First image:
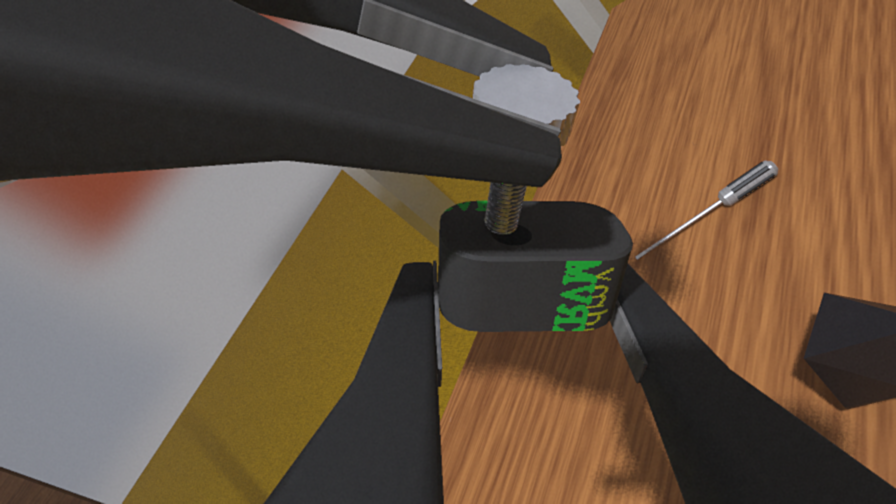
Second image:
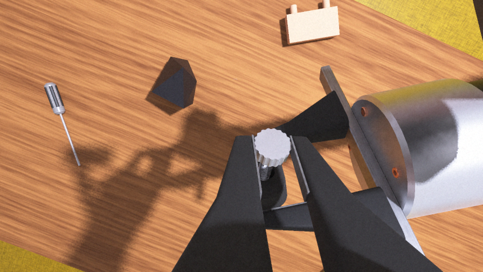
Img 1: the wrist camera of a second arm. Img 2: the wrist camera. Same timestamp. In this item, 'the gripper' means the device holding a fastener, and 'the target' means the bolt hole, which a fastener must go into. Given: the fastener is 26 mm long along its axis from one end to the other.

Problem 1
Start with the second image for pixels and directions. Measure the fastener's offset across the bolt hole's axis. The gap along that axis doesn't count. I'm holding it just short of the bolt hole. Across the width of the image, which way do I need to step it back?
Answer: To the right.
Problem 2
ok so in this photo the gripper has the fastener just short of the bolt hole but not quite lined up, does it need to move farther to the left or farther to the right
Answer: farther to the right
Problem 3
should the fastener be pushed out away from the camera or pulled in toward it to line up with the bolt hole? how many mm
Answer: pushed out away from the camera, 1.6 mm
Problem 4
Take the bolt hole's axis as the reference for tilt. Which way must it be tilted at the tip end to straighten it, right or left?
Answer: right
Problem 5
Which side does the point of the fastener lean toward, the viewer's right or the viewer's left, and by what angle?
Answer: The viewer's left, 15°
